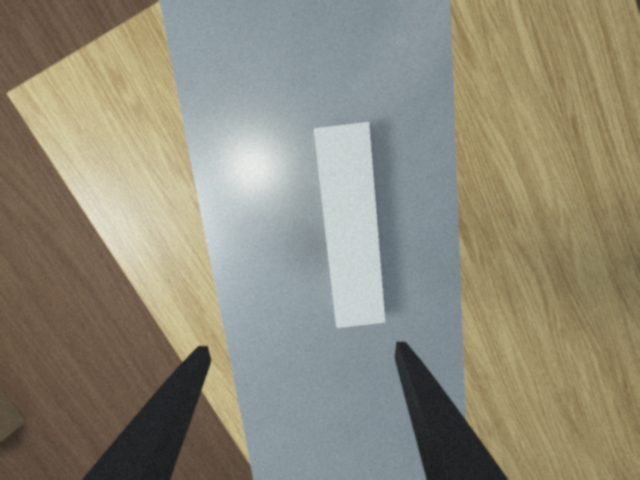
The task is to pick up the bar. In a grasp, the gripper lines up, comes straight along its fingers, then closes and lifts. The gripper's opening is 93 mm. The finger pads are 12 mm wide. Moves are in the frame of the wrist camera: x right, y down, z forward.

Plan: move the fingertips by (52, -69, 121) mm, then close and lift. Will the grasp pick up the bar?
Yes.
